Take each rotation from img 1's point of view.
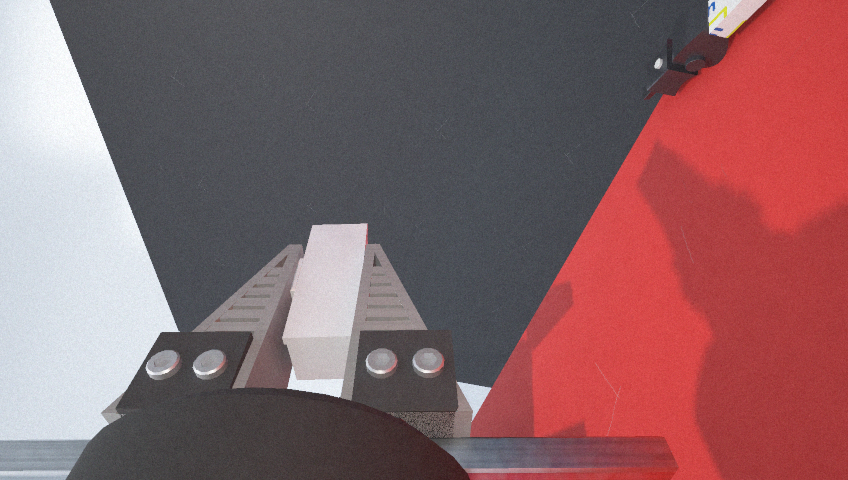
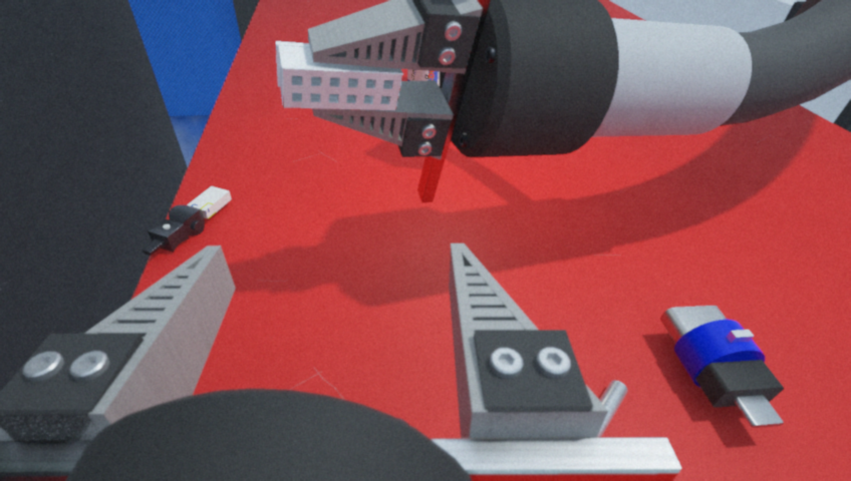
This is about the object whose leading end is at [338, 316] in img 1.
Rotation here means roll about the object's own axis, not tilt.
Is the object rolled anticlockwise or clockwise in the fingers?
Anticlockwise
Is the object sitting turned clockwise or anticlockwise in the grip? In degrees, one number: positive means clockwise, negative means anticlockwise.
-2
